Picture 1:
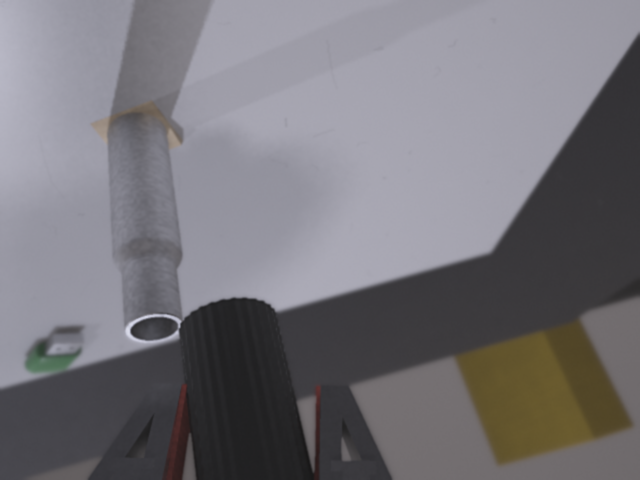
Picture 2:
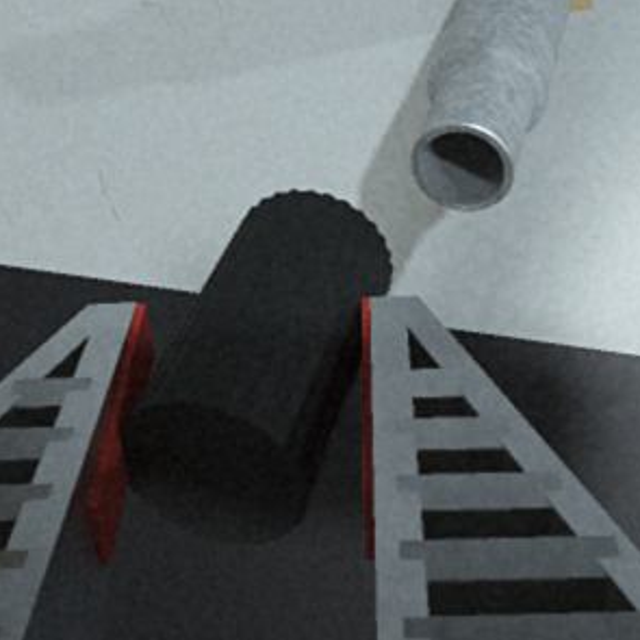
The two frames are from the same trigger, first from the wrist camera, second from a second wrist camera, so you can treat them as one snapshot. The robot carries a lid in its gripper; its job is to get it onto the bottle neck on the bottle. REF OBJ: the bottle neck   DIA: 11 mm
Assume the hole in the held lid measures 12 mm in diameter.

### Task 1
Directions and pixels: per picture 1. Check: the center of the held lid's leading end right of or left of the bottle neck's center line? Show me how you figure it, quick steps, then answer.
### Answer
Leading end at (228, 324), bottle neck at (154, 329)
Gap along the axis ≈ 7.2 mm
Pushed straight on, it lands at (222, 290)
Its miss has a component of 72.5 px right
Scale that way ≈ 5.51 px/mm
Offset = 72.5 / 5.51 = 13.2 mm
Answer: right
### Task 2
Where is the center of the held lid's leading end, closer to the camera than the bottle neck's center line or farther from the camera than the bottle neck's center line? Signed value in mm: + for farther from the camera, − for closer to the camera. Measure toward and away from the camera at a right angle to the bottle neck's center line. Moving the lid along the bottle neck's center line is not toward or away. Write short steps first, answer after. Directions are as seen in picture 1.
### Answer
Picture 1: leading end at (228, 324), bottle neck at (154, 329)
Picture 2: leading end at (314, 256), bottle neck at (461, 169)
Let g be the gap along the axis, d the offset away from picture 1's camera, and s the offset to the right in picture 1
s ≈ 13.2 mm
In picture 1 it looks 0.7 mm out along the axis: 0.87 g + 0.5 d - 0.03 s = 0.7
In picture 2 it looks 13.7 mm out along the axis: 0.56 g - 0.82 d + 0.1 s = 13.7
Solving: g = 7.1 mm, d = -10.2 mm
Answer: -10.2
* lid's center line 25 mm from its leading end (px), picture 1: (253, 467)
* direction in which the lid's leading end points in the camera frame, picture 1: [-0.24, -0.78, 0.58]
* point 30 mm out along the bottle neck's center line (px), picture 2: (398, 362)
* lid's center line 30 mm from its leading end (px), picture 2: (214, 468)
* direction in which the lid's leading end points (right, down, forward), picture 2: [0.25, -0.56, 0.79]
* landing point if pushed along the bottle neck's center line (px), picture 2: (332, 218)
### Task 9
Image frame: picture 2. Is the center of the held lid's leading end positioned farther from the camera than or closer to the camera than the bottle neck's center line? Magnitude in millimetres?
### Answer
farther, 12.6 mm
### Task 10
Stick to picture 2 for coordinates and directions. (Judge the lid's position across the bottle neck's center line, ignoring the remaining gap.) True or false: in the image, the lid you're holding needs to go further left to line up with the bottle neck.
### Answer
False
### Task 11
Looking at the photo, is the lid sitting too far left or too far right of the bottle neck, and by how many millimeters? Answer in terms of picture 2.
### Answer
Too far left, 10.8 mm
